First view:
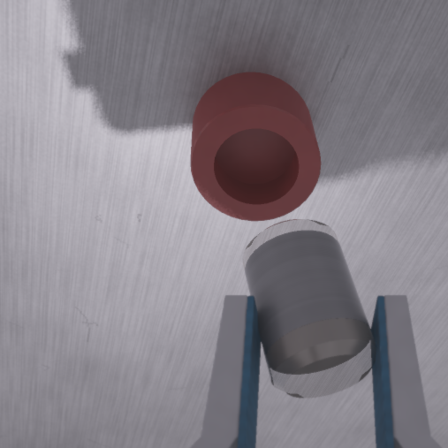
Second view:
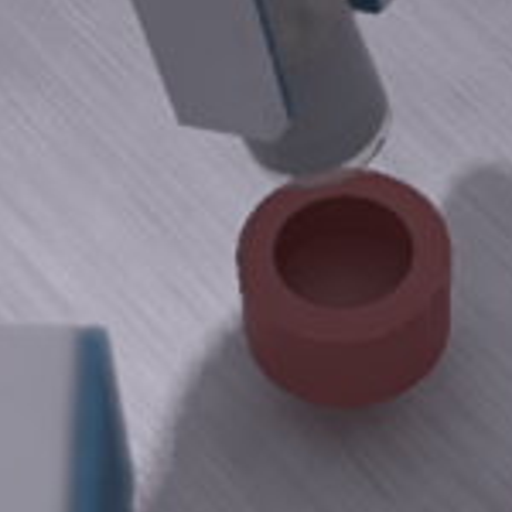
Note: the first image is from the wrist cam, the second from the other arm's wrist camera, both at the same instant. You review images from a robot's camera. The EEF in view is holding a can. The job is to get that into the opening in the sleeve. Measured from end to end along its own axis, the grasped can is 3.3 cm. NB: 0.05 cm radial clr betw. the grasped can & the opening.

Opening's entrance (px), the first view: (256, 168)
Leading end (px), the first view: (288, 246)
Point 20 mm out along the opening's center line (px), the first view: (261, 213)
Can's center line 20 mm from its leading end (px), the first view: (311, 322)
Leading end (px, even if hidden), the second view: (324, 136)
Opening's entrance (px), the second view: (343, 251)
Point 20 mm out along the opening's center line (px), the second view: (338, 172)
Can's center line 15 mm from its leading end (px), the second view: (293, 70)
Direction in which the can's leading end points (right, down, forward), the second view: [0.28, 0.49, 0.82]
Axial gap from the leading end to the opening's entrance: 34.9 mm
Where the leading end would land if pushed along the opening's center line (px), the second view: (333, 277)
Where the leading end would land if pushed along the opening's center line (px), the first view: (276, 163)

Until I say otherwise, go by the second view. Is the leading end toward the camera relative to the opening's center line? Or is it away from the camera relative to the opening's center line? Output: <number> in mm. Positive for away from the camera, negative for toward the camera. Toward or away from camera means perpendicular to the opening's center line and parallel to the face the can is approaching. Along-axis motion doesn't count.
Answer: -5.1

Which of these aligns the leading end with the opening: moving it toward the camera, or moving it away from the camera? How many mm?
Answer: 5.1 mm away

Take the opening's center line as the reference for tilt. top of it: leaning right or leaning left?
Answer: left

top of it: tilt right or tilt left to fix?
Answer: right
